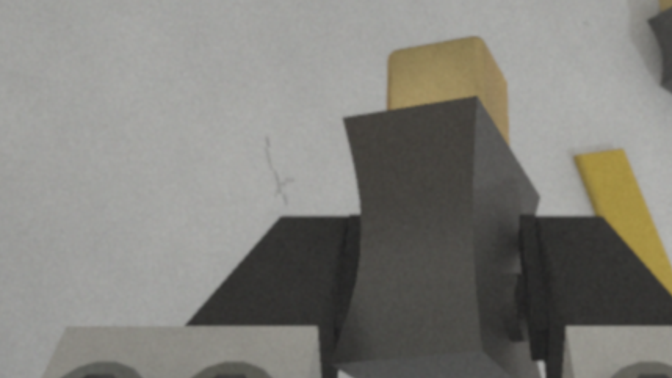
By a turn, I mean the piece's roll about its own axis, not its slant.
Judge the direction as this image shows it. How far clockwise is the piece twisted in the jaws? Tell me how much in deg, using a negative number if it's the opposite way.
-18.5

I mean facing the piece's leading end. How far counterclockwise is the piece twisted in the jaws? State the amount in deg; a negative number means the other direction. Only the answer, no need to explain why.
-18.5

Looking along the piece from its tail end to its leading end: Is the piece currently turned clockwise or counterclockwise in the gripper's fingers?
Counterclockwise

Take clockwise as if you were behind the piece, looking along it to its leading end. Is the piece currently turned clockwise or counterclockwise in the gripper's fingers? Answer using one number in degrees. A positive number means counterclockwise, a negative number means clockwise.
18.5
